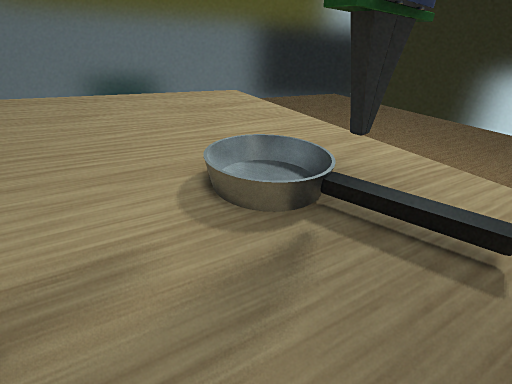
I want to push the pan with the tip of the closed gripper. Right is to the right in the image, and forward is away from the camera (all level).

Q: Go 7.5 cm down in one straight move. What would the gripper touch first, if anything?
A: The pan
